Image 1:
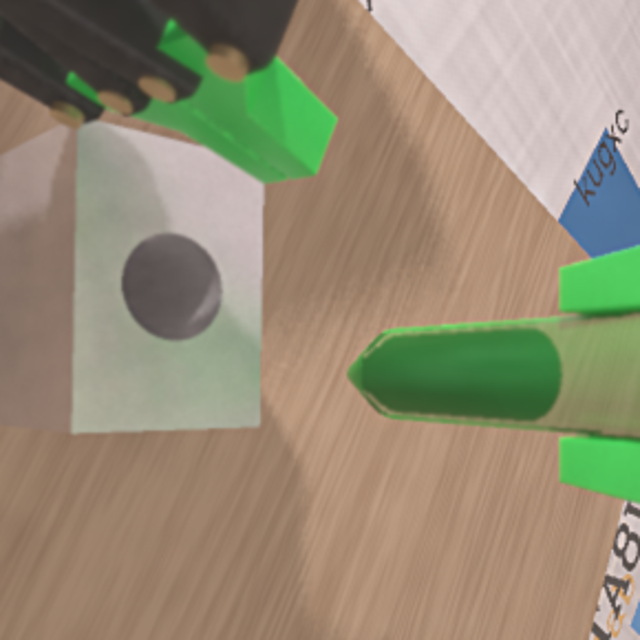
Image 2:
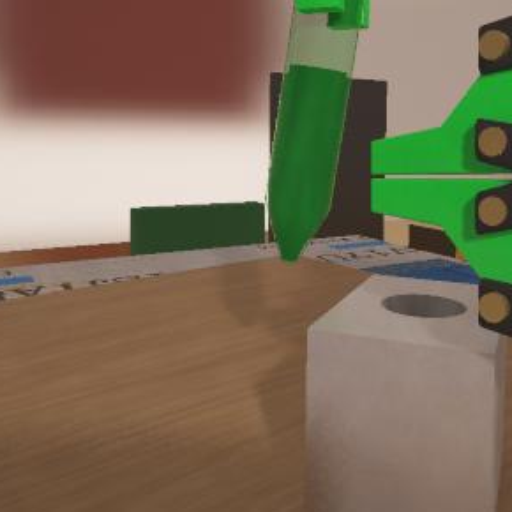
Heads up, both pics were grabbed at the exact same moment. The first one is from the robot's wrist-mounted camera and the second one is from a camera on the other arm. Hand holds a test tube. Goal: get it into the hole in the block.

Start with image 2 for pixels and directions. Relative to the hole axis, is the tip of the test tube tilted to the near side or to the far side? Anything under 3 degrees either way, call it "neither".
neither

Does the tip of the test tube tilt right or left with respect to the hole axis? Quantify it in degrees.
Left, 8 degrees

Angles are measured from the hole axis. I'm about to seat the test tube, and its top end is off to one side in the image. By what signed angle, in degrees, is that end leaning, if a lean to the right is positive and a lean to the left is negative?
8°

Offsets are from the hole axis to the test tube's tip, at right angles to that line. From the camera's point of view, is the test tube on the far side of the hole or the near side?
The far side
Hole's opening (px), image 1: (174, 287)
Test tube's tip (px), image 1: (356, 373)
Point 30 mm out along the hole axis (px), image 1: (274, 272)
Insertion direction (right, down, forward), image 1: [-0.74, 0.00, 0.67]
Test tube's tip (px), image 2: (288, 262)
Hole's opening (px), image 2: (423, 305)
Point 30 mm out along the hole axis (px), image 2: (426, 171)
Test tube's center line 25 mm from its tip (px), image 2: (302, 170)
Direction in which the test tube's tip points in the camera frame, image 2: [-0.15, 0.98, 0.11]
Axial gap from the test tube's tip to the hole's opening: 3.5 mm
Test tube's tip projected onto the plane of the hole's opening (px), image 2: (288, 275)
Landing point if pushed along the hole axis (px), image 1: (345, 373)
